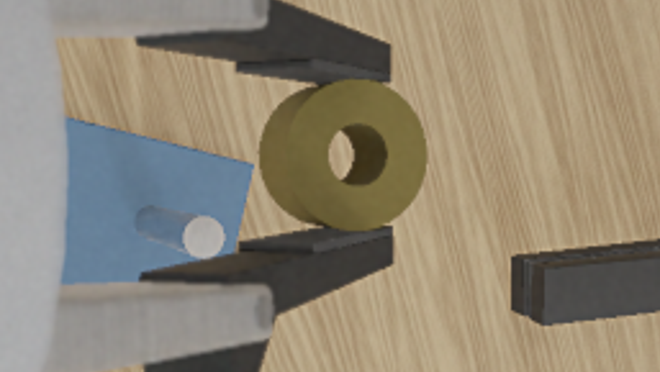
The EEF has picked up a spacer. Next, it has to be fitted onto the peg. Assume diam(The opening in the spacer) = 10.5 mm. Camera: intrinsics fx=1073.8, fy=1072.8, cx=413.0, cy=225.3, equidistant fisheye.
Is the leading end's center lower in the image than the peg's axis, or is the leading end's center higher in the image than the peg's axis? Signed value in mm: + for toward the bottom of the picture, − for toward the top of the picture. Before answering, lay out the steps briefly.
Leading end at (325, 155), peg at (204, 237)
Gap along the axis ≈ 63.9 mm
Pushed straight on, it lands at (233, 157)
Its miss has a component of 79.8 px toward the top of the picture
Scale that way ≈ 4.26 px/mm
Offset = 79.8 / 4.26 = 18.7 mm
Final answer: -18.7
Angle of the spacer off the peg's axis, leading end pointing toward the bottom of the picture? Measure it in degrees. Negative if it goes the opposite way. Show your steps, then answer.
Leading end at (325, 155)
10 mm back along its center line: (345, 155)
If it were straight, that would be at (345, 155)
The difference has a component of 0.0 px toward the top of the picture
At about 5.84 px/mm, that's 0.0 / 5.84 = 0.0 mm
Its back end leans asin(0.0 / 10) = 0° that way
Final answer: 0
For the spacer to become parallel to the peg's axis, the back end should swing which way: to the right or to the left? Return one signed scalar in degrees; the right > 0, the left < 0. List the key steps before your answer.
Leading end at (325, 155)
10 mm back along its center line: (345, 155)
If it were straight, that would be at (345, 155)
The difference has a component of 0.0 px to the left
At about 5.46 px/mm, that's 0.0 / 5.46 = 0.0 mm
Its back end leans asin(0.0 / 10) = 0° that way
Final answer: 0
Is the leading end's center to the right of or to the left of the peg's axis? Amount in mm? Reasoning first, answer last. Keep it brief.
Leading end at (325, 155), peg at (204, 237)
Gap along the axis ≈ 63.9 mm
Pushed straight on, it lands at (233, 157)
Its miss has a component of 30.1 px to the right
Scale that way ≈ 4.11 px/mm
Offset = 30.1 / 4.11 = 7.3 mm
Final answer: Right, 7.3 mm
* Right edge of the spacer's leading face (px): (390, 155)
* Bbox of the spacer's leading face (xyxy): [258, 85, 390, 225]
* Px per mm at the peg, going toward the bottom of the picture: 4.3
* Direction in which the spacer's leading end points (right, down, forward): [-0.42, -0.06, 0.91]
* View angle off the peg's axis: 14 degrees
